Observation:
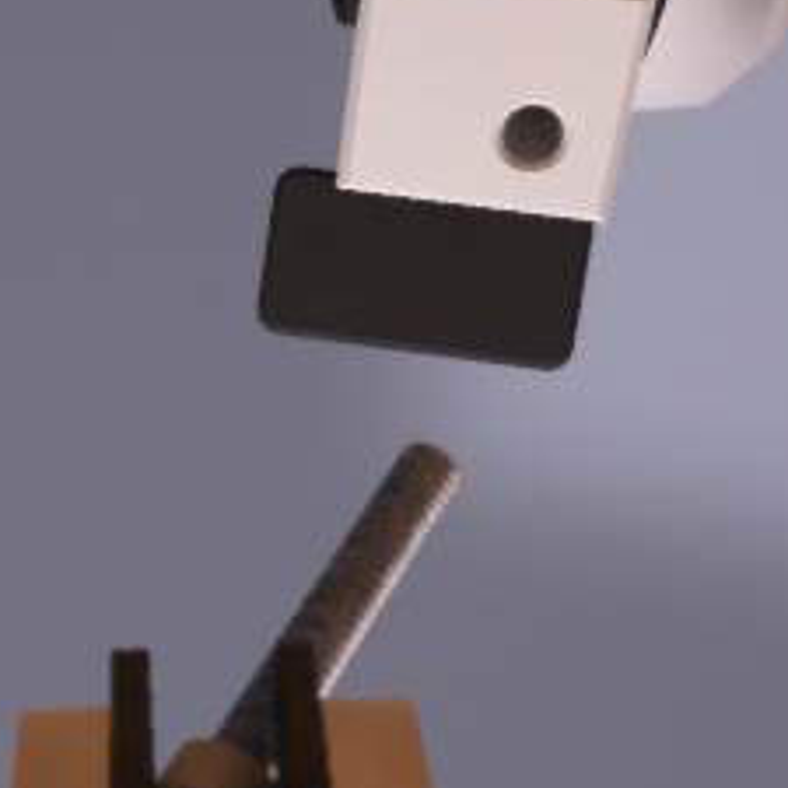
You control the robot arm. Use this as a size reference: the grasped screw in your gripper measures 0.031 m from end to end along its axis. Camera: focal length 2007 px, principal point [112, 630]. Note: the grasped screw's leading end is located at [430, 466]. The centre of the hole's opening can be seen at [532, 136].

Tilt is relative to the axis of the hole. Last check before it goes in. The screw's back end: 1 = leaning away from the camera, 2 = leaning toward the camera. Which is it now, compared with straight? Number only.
1
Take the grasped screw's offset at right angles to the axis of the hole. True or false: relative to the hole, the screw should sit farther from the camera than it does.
True
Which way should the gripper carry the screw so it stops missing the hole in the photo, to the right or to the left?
It should carry it to the right.
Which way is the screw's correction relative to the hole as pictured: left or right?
Right
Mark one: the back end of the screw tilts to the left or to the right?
left
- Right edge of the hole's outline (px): [564, 137]
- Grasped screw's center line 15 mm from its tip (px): [323, 631]
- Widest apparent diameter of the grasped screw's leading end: 64 px
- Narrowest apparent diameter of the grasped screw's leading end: 44 px
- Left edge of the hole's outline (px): [501, 135]
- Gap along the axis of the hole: 54 mm
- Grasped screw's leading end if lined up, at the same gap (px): [517, 502]
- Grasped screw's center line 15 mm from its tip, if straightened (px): [414, 614]
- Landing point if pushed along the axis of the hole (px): [468, 109]
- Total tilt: 22°
